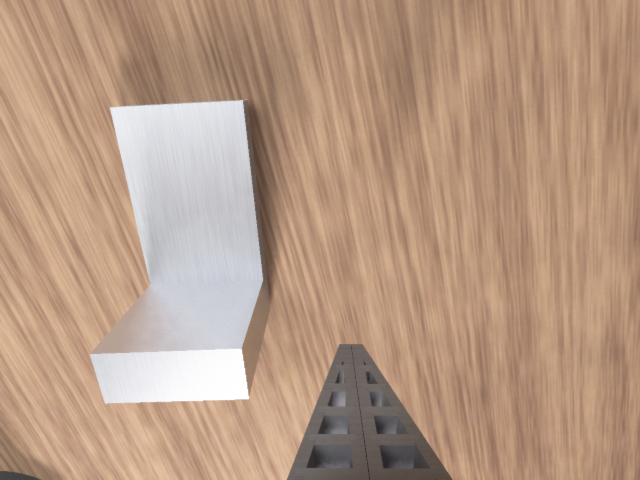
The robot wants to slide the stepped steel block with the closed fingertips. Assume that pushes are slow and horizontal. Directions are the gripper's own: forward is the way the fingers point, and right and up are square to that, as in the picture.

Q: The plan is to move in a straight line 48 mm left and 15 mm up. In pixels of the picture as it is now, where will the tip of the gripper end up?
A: (223, 315)

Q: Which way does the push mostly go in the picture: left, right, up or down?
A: left

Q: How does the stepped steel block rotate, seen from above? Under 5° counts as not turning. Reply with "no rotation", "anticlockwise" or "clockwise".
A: no rotation
